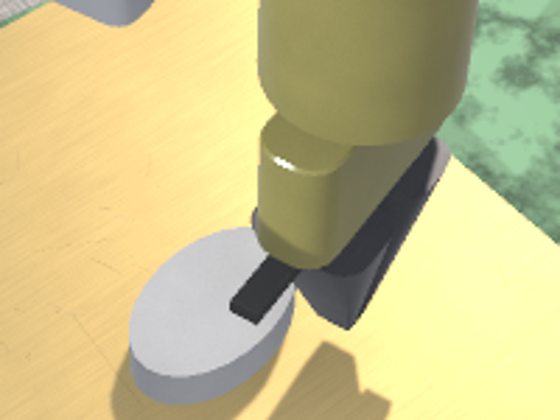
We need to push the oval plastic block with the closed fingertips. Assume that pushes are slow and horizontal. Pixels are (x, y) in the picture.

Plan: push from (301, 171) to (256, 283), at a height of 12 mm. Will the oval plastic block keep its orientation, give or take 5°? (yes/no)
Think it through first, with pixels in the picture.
In the picture, it goes mostly down.
The center of mass is at (213, 314). Projected to the push's height, it's at (213, 307).
The push's line passes right of the center of mass.
Pushing down, right of the center of mass, turns it clockwise.
Answer: no
